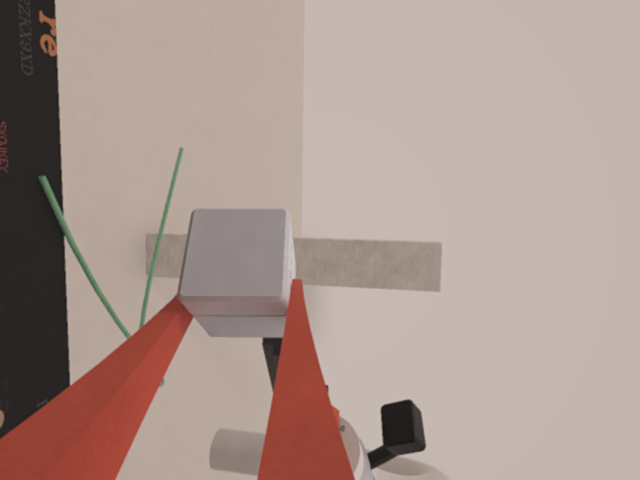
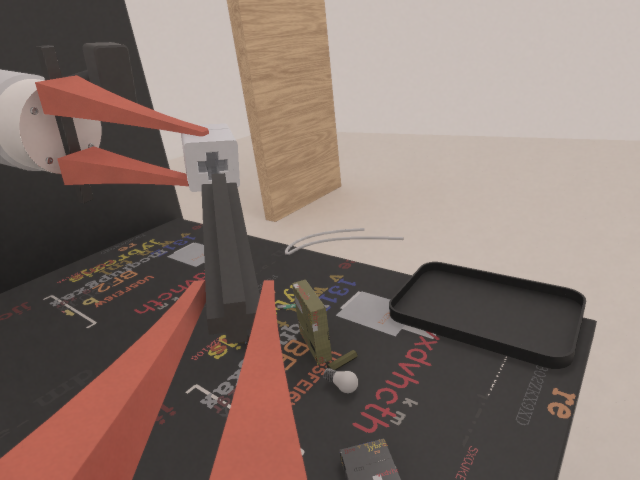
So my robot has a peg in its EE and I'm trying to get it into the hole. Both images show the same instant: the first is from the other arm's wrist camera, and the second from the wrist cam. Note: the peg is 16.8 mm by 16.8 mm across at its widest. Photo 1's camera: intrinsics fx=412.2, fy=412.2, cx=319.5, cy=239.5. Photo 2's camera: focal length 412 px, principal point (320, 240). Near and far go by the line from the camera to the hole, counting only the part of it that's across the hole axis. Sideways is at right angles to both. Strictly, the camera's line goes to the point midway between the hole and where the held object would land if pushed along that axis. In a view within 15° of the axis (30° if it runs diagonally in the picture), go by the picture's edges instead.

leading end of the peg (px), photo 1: (280, 337)
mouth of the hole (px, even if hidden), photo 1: (253, 296)
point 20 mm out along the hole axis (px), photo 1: (260, 313)
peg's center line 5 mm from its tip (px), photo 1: (280, 341)
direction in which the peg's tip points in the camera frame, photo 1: [0.04, -0.55, -0.83]
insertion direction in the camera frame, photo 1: [0.01, -0.48, -0.88]
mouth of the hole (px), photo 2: (213, 166)
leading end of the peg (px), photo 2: (219, 189)
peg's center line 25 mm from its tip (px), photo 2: (222, 213)
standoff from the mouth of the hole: 48.4 mm
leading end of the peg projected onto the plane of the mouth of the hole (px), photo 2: (208, 156)
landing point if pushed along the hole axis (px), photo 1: (270, 302)

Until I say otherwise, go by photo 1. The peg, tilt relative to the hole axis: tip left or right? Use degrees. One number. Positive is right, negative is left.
+3.6

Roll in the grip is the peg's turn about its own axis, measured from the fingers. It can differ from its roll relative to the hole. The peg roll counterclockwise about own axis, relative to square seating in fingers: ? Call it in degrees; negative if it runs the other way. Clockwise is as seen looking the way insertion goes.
-2.4

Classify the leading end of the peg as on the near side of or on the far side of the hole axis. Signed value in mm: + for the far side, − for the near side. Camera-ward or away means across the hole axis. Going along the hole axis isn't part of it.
-4.5
